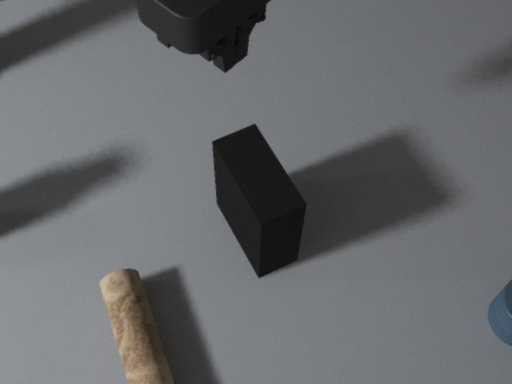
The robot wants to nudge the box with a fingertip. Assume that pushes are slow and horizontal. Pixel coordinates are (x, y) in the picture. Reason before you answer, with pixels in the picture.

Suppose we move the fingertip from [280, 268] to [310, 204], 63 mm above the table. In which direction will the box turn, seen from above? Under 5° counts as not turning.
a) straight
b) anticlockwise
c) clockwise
Center of mass: [257, 204]
Looking along the push, its line passes 40 mm right of the center of mass.
Pushing on the right turns it counterclockwise.
Answer: b
